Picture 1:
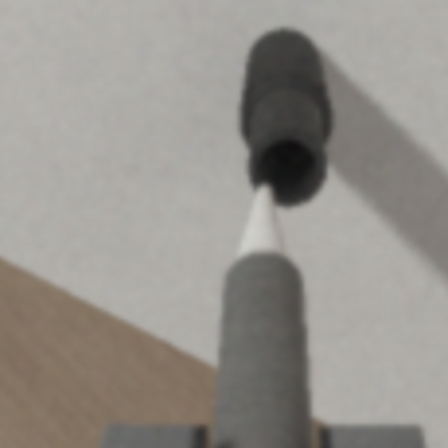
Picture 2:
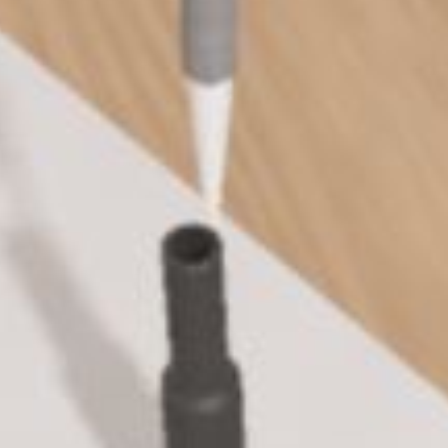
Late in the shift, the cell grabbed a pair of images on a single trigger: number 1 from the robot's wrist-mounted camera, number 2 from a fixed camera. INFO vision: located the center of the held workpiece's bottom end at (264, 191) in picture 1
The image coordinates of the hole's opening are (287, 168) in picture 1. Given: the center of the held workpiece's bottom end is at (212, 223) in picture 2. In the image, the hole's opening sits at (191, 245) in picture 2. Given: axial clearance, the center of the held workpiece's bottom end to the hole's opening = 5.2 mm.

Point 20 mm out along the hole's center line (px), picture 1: (288, 196)
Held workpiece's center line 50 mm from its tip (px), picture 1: (263, 315)
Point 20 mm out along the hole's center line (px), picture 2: (186, 178)
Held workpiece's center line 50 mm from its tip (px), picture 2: (209, 30)
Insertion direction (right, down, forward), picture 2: [0.03, 0.79, 0.62]
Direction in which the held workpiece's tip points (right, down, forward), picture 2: [0.00, 0.85, 0.53]
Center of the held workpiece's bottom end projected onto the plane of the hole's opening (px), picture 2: (213, 240)
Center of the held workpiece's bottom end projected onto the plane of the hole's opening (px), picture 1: (264, 183)
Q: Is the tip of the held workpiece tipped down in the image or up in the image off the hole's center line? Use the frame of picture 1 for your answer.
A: Up
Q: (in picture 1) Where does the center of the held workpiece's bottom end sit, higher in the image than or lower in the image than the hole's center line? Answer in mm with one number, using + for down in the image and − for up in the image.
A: +2.6
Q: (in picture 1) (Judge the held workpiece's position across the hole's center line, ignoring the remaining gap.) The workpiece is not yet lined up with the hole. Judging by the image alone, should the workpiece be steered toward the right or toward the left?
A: Toward the right
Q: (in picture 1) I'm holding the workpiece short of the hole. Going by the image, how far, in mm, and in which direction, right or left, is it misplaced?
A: 3.8 mm, left
